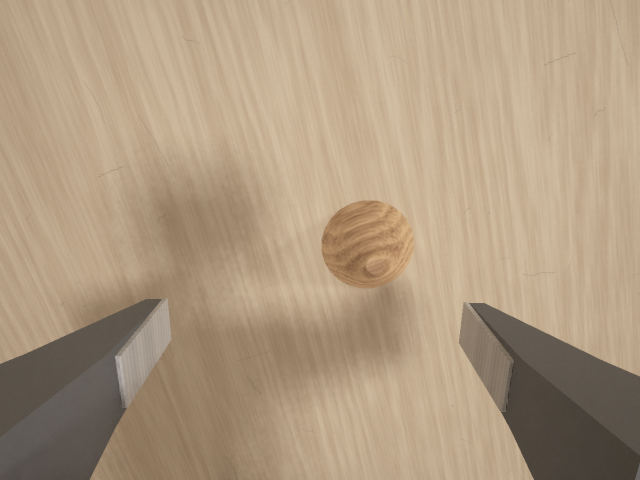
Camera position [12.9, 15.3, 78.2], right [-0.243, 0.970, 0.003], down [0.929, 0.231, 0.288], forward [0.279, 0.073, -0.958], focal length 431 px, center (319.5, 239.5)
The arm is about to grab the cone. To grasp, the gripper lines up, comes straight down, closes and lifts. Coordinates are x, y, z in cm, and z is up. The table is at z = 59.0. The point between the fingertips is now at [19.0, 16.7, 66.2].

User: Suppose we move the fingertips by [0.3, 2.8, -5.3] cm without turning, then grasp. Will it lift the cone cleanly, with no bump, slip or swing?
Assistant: No
